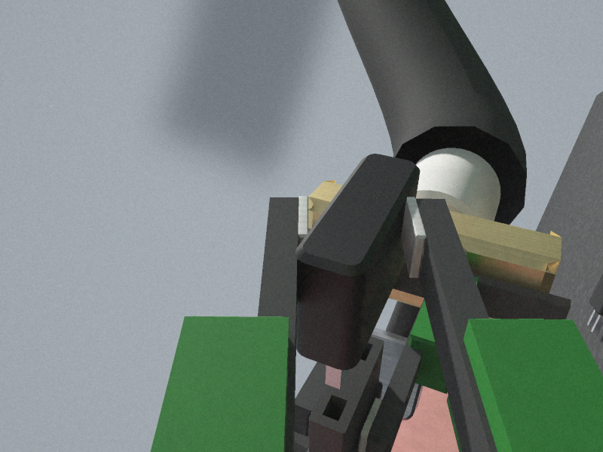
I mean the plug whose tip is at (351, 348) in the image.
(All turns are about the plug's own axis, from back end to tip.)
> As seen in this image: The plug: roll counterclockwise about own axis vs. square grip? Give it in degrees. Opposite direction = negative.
-24
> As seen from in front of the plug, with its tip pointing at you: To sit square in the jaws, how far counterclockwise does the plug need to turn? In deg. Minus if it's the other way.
-24
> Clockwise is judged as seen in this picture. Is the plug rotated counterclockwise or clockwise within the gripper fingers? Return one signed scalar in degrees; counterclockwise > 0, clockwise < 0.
-24
